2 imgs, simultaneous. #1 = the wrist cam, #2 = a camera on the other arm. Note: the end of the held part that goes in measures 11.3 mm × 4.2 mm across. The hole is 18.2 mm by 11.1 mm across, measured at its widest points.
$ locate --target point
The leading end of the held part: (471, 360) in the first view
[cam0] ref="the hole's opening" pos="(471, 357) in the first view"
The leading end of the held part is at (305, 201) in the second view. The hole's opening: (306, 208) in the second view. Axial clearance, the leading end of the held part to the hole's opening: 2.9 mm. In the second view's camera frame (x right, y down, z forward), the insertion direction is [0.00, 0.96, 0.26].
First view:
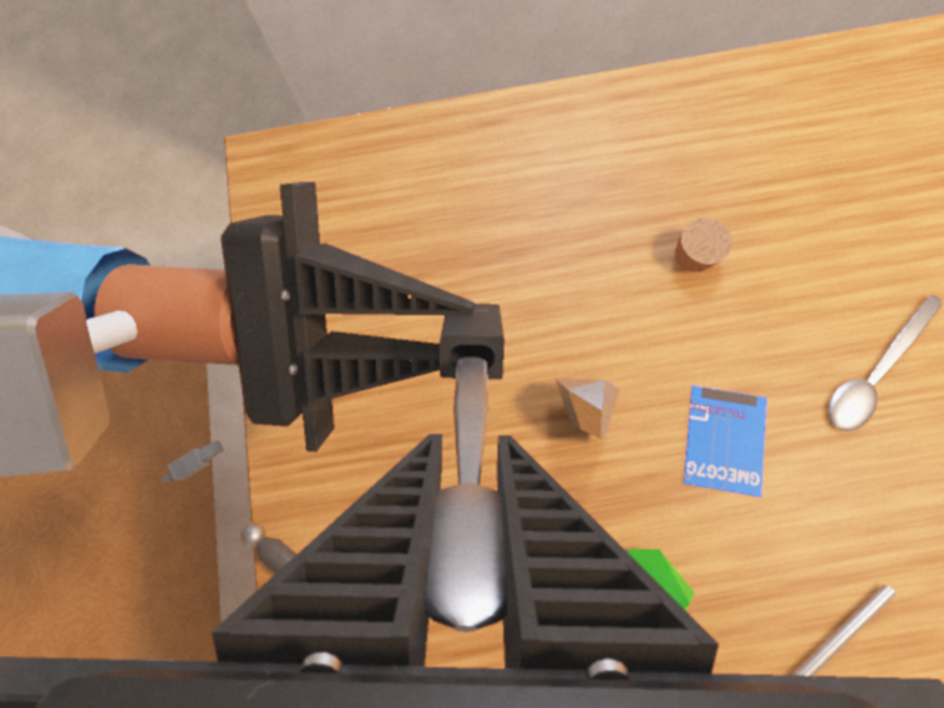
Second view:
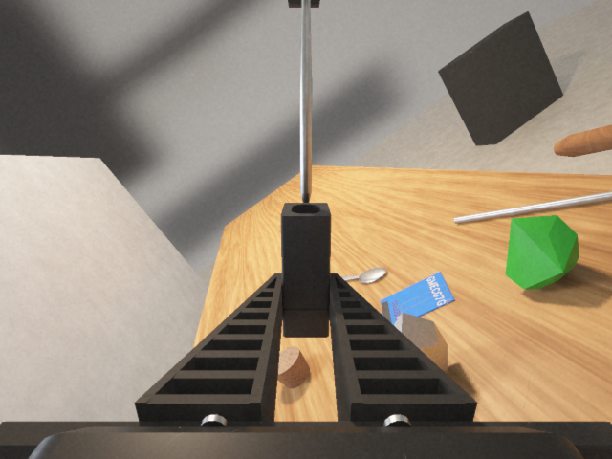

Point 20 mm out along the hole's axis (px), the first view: (471, 377)
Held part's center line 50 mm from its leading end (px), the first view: (470, 421)
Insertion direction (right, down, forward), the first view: [0.01, -0.35, 0.94]
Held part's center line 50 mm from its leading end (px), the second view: (305, 59)
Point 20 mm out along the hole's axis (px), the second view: (306, 156)
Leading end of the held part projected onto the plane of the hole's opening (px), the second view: (305, 208)
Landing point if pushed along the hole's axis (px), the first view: (471, 357)
